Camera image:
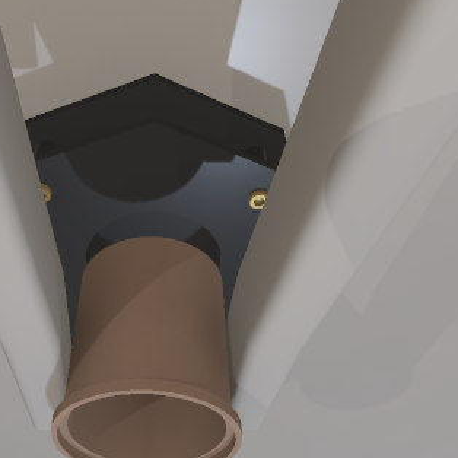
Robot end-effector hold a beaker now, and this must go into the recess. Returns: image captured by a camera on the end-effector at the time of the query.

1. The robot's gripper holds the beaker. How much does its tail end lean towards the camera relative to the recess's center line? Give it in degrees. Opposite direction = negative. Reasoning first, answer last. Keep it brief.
Leading end at (151,288)
30 mm back along its center line: (146,424)
If it were straight, that would be at (151,424)
The difference has a component of 0.1 px nearer to the camera
At about 2.86 px/mm, that's 0.1 / 2.86 = 0.0 mm
Its tail end leans asin(0.0 / 30) = 0° that way
Answer: 0
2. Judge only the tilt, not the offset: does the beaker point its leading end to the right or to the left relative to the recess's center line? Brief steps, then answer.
Leading end at (151,288)
30 mm back along its center line: (146,424)
If it were straight, that would be at (151,424)
The difference has a component of 5.0 px to the left
At about 5.92 px/mm, that's 5.0 / 5.92 = 0.8 mm
Its tail end leans asin(0.8 / 30) = 2° that way, so its leading end points to the right
Answer: right
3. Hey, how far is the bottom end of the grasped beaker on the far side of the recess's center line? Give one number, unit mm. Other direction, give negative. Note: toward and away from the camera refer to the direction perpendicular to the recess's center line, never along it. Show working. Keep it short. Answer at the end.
Leading end at (151,288), recess at (152,263)
Gap along the axis ≈ 23.7 mm
Pushed straight in, it lands at (151,202)
Its miss has a component of 61.2 px nearer to the camera
Scale that way ≈ 3.3 px/mm
Offset = 61.2 / 3.3 = 18.5 mm
Answer: -18.5
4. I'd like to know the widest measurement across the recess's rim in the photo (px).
136 px
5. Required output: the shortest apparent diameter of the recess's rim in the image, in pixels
95 px
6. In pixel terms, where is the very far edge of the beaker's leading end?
(151,331)
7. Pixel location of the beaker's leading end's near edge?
(151,236)
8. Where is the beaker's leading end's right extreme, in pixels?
(222,289)
